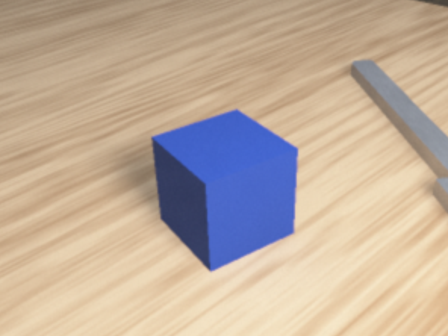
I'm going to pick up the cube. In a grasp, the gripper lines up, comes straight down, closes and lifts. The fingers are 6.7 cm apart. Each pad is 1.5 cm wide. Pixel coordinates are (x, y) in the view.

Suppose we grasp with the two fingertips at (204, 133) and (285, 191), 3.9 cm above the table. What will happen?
It's held firmly, and lifts cleanly.
